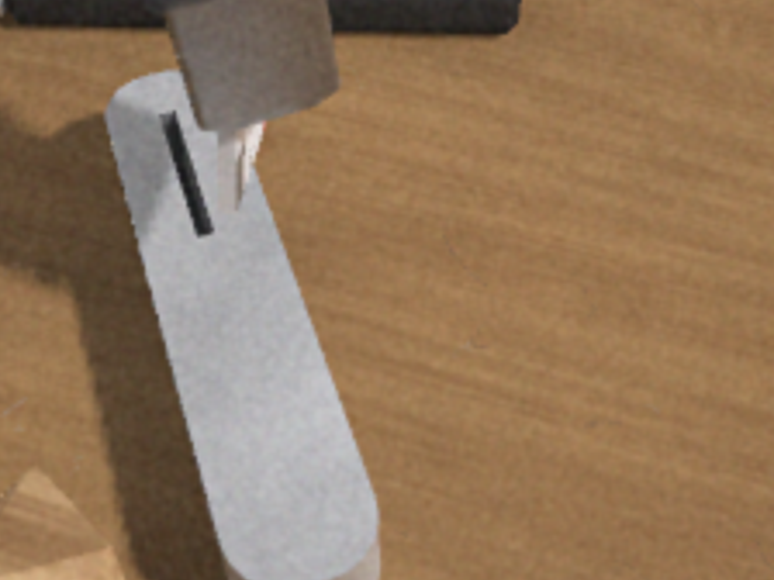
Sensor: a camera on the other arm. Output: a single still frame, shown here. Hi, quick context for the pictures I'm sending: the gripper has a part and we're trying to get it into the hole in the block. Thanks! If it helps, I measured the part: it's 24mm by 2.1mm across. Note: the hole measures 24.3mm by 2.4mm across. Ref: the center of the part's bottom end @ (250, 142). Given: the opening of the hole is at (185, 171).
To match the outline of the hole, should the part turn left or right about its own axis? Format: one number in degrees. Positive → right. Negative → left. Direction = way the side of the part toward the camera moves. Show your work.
Across its bottom, its midline runs from (242, 141) to (259, 144)
Matched to the hole, that would run from (242, 144) to (259, 141)
So it's rolled about 28° left
Answer: 28
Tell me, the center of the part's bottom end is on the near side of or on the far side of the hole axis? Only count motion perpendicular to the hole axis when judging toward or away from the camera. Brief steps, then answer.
Bottom at (250, 142), hole at (185, 171)
Gap along the axis ≈ 17.3 mm
Pushed straight in, it lands at (262, 232)
Its miss has a component of 72.0 px to the near side
Scale that way ≈ 5.5 px/mm
Offset = 72.0 / 5.5 = 13.1 mm
Answer: near side
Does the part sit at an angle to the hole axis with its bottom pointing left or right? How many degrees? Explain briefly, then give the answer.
Bottom at (250, 142)
10 mm back along its center line: (251, 82)
If it were straight, that would be at (243, 82)
The difference has a component of 8.1 px right
At about 8.64 px/mm, that's 8.1 / 8.64 = 0.9 mm
Its upper end leans asin(0.9 / 10) = 5° that way, so its bottom points left
Answer: 5° left
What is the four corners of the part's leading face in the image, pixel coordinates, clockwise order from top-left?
(264, 76), (280, 78), (236, 216), (218, 213)
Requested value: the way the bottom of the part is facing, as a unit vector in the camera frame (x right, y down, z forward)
[-0.08, 0.65, 0.76]
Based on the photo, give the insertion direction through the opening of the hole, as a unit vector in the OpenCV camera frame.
[0.01, 0.64, 0.77]
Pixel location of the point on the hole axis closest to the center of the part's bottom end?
(168, 80)
